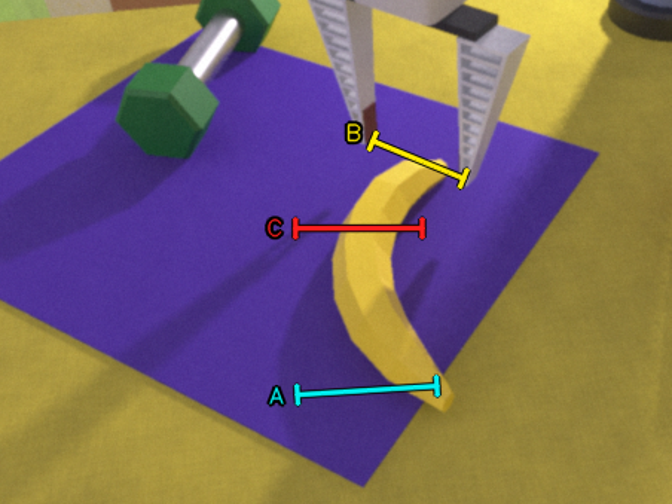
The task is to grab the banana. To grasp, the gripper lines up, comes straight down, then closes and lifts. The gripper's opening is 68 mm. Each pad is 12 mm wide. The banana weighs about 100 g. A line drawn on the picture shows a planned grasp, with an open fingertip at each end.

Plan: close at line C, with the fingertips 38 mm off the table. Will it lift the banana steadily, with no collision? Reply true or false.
false
